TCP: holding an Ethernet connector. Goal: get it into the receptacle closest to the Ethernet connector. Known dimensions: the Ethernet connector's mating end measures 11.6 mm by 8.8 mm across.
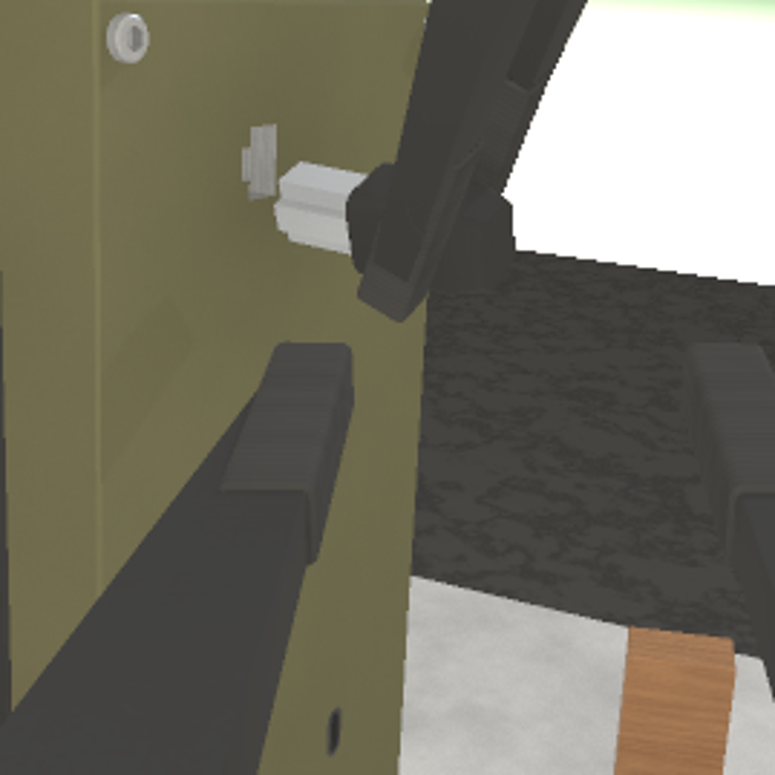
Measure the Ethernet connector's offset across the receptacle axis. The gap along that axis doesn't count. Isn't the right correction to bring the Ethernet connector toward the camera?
Yes
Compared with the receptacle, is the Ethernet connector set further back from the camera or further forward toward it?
Further back
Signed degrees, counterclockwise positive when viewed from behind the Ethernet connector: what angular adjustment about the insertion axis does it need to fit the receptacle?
-22
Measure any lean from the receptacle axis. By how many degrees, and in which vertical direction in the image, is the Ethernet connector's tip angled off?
2° up
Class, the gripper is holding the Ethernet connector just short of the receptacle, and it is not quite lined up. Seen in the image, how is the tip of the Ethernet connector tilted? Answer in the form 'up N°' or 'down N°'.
up 2°
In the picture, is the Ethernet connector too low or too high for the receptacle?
It's too low in the picture.
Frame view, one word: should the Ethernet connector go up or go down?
up
